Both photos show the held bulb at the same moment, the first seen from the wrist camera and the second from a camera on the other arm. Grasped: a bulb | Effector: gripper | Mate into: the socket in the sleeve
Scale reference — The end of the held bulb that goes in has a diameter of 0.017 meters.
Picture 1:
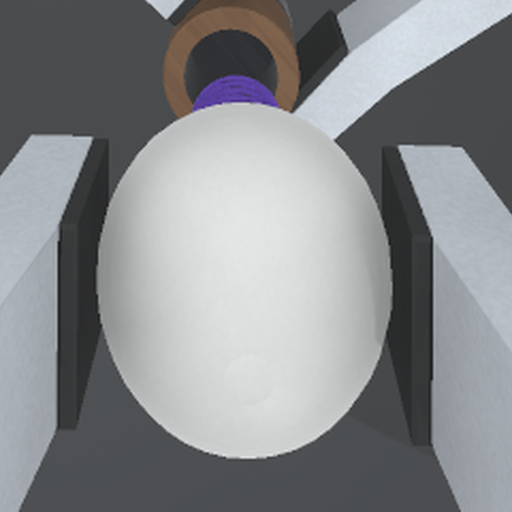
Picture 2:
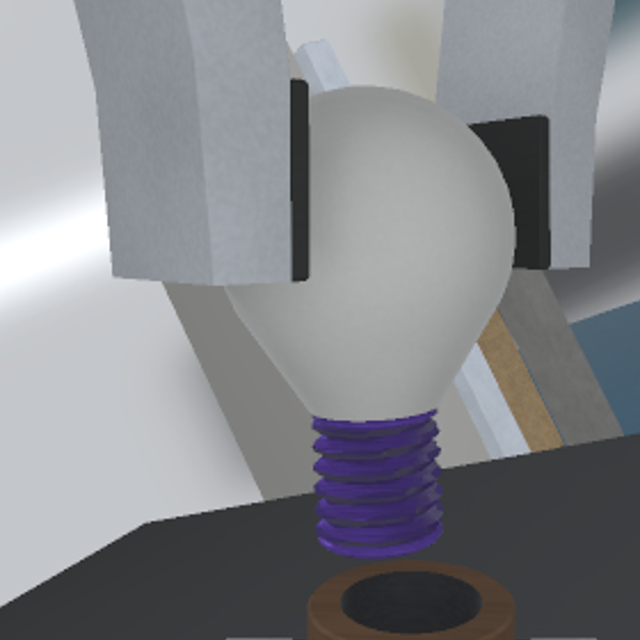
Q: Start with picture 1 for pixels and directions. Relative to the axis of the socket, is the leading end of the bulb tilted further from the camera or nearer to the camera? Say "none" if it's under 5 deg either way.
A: none

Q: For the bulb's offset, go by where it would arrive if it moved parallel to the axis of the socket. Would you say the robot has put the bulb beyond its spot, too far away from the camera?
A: Yes

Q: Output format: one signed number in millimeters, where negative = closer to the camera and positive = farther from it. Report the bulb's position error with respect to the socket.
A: 5

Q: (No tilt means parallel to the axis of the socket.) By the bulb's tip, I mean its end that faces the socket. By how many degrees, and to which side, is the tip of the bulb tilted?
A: 2° to the left

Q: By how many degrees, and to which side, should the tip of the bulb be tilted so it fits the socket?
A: 2° to the right

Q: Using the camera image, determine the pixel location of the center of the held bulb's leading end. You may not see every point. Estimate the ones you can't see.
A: [235, 118]

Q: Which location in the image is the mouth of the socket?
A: [230, 76]

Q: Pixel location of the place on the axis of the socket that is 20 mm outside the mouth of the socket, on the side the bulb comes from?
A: [228, 125]

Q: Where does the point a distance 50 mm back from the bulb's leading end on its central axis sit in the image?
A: [246, 322]

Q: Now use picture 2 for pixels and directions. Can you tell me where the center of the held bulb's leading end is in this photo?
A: [380, 535]

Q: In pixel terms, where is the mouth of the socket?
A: [411, 599]

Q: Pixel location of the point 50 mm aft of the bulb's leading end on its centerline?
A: [362, 153]

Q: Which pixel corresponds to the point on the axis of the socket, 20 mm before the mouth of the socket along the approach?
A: [411, 442]

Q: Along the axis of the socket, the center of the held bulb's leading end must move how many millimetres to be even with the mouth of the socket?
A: 7 mm

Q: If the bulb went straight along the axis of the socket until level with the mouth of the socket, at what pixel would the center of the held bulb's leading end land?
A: [380, 590]

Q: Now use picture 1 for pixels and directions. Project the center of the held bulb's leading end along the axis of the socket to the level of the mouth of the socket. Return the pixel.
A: [236, 101]
